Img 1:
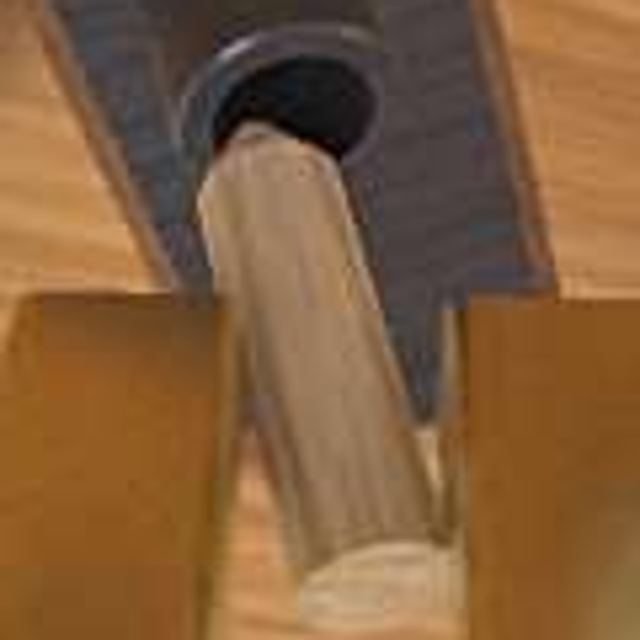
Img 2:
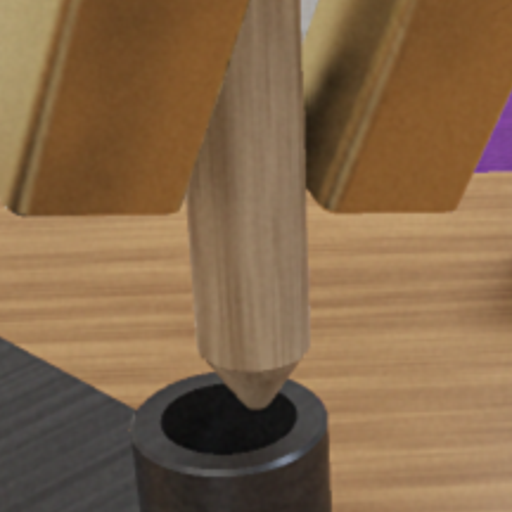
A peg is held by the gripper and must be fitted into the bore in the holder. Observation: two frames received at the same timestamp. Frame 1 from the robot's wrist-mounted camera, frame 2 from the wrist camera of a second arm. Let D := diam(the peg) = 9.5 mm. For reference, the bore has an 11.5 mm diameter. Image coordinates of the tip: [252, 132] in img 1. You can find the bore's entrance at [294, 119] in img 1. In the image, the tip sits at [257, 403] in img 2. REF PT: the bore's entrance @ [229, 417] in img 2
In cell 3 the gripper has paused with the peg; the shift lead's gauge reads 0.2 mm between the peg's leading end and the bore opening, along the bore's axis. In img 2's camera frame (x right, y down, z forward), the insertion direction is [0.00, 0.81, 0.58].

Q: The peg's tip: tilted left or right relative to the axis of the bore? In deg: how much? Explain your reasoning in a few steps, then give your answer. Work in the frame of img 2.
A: Tip at [257, 403]
30 mm back along its center line: [238, 53]
If it were straight, that would be at [232, 56]
The difference has a component of 6.4 px right
At about 13.49 px/mm, that's 6.4 / 13.49 = 0.5 mm
Its tail end leans asin(0.5 / 30) = 1° that way, so its tip points left
Answer: 1° left
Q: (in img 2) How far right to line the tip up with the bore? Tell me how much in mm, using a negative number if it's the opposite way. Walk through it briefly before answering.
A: Tip at [257, 403], bore at [229, 417]
Gap along the axis ≈ 0.2 mm
Pushed straight in, it lands at [257, 404]
Its miss has a component of 28.9 px right
Scale that way ≈ 11.88 px/mm
Offset = 28.9 / 11.88 = 2.4 mm
Answer: -2.4
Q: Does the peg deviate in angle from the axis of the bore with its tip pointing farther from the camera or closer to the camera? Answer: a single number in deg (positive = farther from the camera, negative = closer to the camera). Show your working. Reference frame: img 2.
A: If it were straight, the peg would be seen about 59° from end-on
It's seen about 60° from end-on
Its tail end leans 60 - 59 = 1° farther from the camera, so its tip points closer to the camera
Answer: -1
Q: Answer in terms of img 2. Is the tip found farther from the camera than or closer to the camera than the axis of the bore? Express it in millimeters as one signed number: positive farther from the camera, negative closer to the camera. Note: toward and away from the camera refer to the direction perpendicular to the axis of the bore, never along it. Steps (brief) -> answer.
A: Img 2: tip at [257, 403], bore at [229, 417]
Img 1: tip at [252, 132], bore at [294, 119]
Let g be the gap along the axis, d the offset away from img 2's camera, and s the offset to the right in img 2
s ≈ 2.4 mm
In img 2 it looks 1.0 mm out along the axis: 0.85 g + 0.52 d - 0.01 s = 1.0
In img 1 it looks -3.0 mm across the axis (right is positive): -0.64 d - 0.77 s = -3.0
Solving: g = 0.1 mm, d = 1.8 mm
Answer: 1.8
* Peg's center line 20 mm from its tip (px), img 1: [313, 359]
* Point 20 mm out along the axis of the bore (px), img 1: [367, 340]
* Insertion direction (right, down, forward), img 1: [-0.24, -0.66, 0.71]
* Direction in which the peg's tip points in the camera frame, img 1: [-0.22, -0.67, 0.71]
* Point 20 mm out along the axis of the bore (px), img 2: [210, 195]
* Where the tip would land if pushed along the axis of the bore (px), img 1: [251, 130]
